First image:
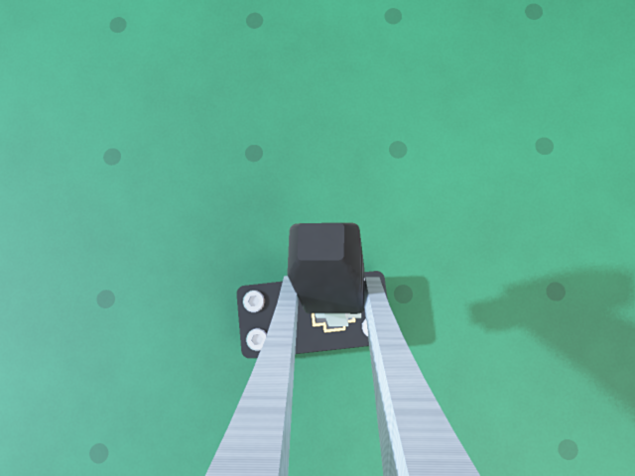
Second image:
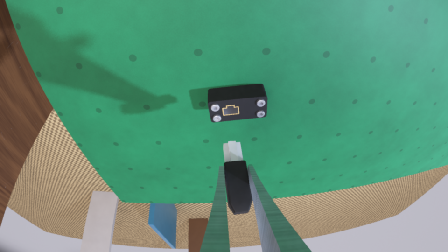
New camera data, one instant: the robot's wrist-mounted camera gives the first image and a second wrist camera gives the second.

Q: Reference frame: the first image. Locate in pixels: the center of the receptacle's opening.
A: (332, 310)
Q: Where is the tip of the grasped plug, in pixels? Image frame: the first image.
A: (339, 305)
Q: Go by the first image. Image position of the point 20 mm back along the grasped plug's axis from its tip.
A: (332, 283)
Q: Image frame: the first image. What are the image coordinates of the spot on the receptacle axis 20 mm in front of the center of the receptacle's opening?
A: (331, 305)
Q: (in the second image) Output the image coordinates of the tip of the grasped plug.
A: (231, 144)
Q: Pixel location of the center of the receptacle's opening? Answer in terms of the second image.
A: (230, 111)
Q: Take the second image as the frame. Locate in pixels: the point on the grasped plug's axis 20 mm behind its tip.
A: (235, 171)
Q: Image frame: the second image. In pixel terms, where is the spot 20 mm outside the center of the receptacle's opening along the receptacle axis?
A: (232, 129)
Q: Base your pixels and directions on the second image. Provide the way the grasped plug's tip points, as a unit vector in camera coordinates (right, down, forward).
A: [-0.12, -0.84, 0.53]
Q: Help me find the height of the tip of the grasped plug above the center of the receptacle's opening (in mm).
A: 35.5
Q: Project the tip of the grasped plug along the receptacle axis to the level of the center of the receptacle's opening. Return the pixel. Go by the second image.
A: (228, 110)
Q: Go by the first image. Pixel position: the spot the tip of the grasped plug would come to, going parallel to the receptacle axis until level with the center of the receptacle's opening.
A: (339, 314)
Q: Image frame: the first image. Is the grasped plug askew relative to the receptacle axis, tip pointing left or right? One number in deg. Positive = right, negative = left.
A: +4
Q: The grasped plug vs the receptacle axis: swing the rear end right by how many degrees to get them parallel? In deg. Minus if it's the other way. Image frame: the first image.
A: +4
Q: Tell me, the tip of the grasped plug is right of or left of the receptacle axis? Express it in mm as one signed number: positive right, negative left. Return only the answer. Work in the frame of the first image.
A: +2.2
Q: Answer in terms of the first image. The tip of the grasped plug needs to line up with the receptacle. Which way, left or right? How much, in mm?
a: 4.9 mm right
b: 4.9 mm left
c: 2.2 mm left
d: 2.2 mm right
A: c
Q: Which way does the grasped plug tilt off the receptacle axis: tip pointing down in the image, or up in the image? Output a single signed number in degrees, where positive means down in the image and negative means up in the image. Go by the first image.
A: +10
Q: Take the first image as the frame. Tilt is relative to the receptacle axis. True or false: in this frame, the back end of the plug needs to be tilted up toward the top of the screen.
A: False
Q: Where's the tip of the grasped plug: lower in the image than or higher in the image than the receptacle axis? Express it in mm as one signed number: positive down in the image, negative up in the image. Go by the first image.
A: +1.1
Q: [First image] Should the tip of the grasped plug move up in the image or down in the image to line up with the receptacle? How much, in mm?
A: 1.1 mm up
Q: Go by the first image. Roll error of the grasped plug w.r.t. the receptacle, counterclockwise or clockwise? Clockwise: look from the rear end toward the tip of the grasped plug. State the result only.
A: Clockwise
